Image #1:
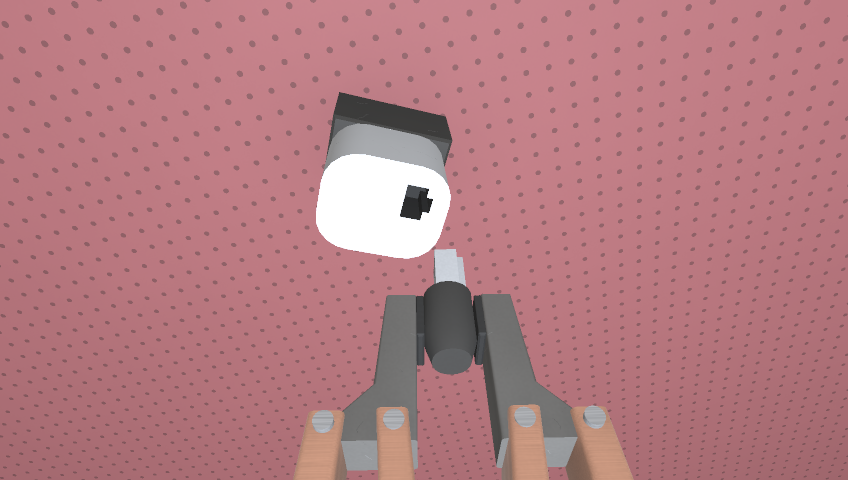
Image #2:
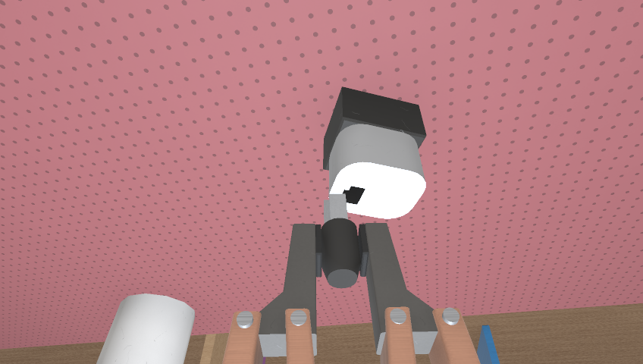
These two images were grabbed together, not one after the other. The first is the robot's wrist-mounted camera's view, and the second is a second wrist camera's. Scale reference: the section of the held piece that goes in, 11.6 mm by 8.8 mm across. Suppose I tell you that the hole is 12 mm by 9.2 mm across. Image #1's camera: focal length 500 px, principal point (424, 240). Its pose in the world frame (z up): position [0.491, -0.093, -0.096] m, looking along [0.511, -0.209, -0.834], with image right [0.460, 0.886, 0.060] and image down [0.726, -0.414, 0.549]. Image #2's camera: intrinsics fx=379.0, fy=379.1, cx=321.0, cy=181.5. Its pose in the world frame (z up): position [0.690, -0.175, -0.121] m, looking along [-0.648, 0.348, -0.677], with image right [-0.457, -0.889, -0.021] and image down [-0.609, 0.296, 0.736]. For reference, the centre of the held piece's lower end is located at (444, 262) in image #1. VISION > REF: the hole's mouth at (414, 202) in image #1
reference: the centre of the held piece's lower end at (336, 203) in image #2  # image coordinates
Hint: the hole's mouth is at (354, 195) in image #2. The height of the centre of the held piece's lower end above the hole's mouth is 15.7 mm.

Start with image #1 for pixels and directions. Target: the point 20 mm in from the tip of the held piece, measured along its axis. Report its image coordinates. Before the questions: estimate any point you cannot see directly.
(448, 311)

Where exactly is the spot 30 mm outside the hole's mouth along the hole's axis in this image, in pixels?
(418, 256)

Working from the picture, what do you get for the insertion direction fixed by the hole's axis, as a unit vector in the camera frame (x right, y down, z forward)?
[-0.06, -0.55, 0.83]

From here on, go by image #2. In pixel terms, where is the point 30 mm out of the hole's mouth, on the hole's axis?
(356, 250)

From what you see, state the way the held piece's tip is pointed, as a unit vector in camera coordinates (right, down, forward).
[-0.02, -0.65, 0.76]

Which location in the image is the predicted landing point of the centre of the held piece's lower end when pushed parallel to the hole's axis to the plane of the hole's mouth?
(336, 176)

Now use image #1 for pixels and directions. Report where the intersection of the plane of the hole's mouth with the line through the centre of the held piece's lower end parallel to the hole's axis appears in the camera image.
(440, 235)

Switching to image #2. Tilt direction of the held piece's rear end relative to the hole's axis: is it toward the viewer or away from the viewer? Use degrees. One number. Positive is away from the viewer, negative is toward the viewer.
-7

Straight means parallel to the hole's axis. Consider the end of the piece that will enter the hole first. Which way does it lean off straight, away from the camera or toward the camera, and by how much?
Away from the camera, 7°

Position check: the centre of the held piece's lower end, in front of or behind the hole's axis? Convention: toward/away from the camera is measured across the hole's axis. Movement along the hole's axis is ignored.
in front

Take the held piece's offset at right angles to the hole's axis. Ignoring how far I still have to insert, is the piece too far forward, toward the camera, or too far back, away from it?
It's too far forward.

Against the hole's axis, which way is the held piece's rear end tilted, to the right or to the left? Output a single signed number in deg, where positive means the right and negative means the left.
3

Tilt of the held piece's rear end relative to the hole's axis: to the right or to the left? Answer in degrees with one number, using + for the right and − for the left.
3

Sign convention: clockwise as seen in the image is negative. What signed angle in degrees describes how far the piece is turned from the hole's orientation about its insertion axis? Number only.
14

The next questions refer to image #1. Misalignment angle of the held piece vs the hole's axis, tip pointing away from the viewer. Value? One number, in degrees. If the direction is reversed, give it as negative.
-7

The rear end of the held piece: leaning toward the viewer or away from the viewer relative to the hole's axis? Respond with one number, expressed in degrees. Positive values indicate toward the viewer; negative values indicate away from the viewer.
-7
